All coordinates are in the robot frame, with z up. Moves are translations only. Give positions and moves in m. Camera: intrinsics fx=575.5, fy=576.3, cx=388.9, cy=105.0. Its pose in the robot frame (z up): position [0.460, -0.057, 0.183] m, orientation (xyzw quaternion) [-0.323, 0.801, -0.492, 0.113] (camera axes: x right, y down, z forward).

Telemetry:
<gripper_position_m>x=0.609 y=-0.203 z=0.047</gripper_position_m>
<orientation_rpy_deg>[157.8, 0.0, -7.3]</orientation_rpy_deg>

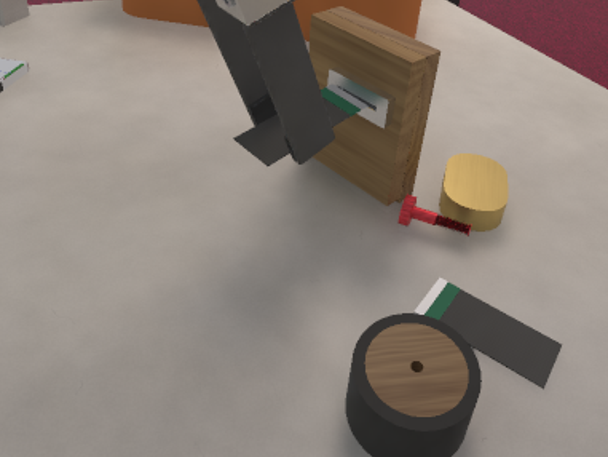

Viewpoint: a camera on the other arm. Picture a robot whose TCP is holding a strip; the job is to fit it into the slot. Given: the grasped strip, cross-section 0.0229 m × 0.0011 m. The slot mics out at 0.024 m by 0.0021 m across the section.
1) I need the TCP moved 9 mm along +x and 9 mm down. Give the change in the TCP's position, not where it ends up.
x=0.009 y=0.000 z=-0.009
